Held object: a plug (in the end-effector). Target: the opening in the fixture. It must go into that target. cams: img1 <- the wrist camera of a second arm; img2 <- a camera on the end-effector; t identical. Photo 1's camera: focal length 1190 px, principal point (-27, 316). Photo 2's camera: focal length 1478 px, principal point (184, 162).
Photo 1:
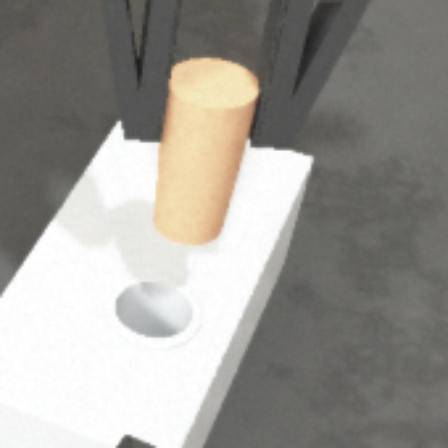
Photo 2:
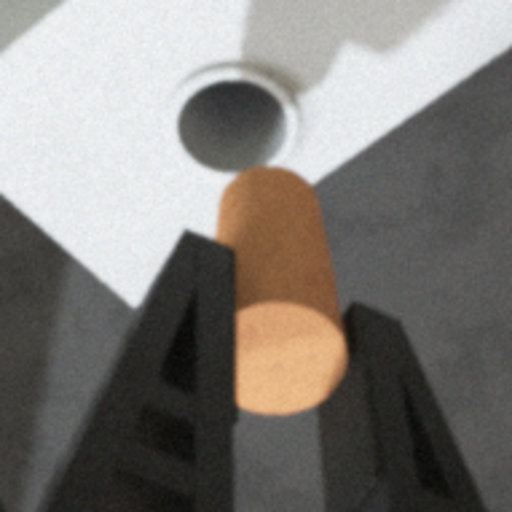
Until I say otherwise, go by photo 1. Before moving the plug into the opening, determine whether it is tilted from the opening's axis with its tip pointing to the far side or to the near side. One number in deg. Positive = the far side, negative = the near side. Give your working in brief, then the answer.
Tip at (187, 223)
20 mm back along its center line: (206, 117)
If it were straight, that would be at (208, 120)
The difference has a component of 3.2 px to the far side
At about 4.0 px/mm, that's 3.2 / 4.0 = 0.8 mm
Its rear end leans asin(0.8 / 20) = 2° that way, so its tip points to the near side
=> -2
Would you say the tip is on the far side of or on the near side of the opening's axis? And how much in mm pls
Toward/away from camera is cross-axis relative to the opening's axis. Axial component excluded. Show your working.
Photo 1: tip at (187, 223), opening at (153, 309)
Photo 2: tip at (268, 208), opening at (232, 127)
Let g be the gap along the axis, d the offset away from photo 1's camera, and s the offset to the right in photo 1
s ≈ 2.8 mm
In photo 1 it looks 14.4 mm out along the axis: 0.71 g + 0.7 d - 0.01 s = 14.4
In photo 2 it looks 8.7 mm out along the axis: 0.54 g - 0.68 d + 0.5 s = 8.7
Solving: g = 17.3 mm, d = 3.0 mm
=> 3.0 mm to the far side
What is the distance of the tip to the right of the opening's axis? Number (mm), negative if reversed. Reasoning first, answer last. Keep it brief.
Tip at (187, 223), opening at (153, 309)
Gap along the axis ≈ 17.4 mm
Pushed straight in, it lands at (172, 300)
Its miss has a component of 16.6 px right
Scale that way ≈ 6.0 px/mm
Offset = 16.6 / 6.0 = 2.8 mm
=> +2.8
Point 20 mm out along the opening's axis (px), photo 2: (231, 227)
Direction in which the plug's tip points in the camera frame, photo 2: [0.02, -0.52, 0.85]
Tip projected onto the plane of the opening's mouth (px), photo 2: (266, 122)
